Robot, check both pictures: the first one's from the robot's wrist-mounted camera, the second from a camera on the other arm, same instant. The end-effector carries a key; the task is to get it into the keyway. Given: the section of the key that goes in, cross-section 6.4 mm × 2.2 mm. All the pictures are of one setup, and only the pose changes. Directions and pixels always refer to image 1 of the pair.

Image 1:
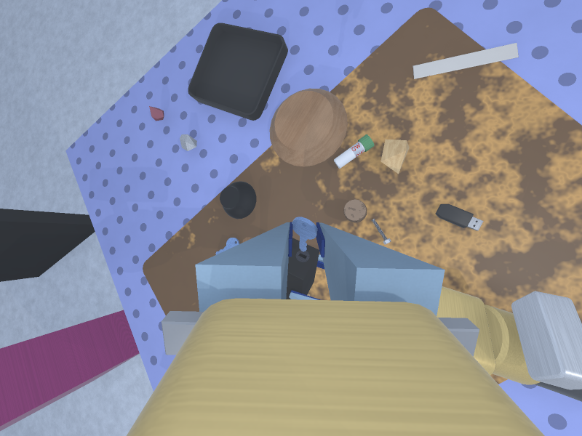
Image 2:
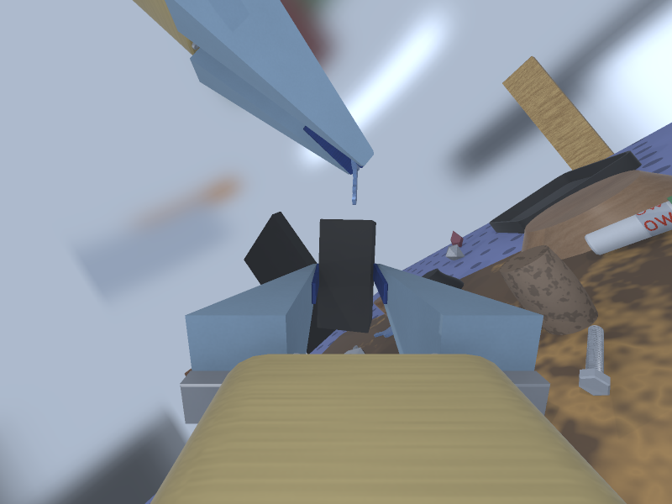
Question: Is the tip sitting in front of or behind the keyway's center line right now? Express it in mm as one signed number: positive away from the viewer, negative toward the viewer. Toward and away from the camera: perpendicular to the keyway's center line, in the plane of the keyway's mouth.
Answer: -0.2
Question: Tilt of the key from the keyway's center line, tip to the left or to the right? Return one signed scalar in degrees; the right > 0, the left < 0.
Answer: 0
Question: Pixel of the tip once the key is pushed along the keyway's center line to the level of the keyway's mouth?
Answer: [302, 256]
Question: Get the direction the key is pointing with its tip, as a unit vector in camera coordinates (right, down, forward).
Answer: [0.00, 0.62, 0.78]

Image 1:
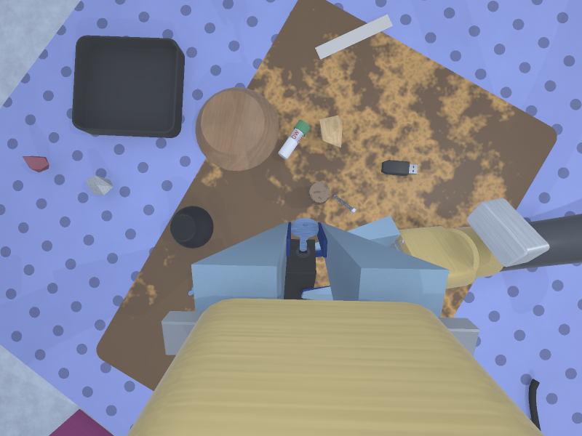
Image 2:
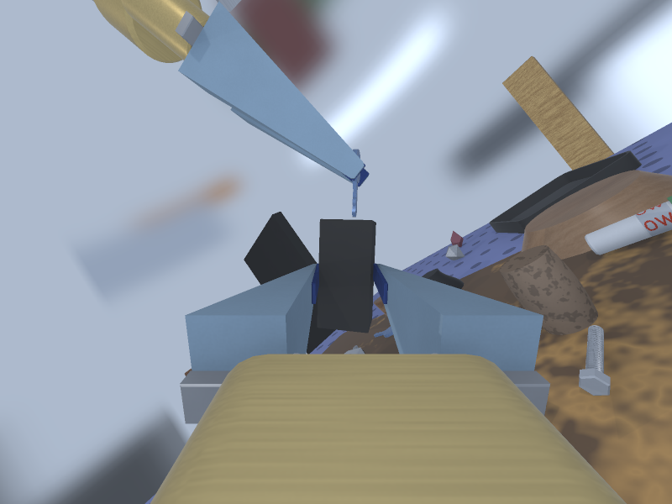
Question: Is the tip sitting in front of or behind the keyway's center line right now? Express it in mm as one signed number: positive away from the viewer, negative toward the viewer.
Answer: 0.0
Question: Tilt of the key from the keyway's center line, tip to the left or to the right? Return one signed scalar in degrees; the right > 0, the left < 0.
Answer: 0
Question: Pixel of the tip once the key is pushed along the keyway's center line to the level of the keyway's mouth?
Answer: [303, 251]
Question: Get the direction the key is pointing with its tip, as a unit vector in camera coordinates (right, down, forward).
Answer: [0.00, 0.62, 0.78]
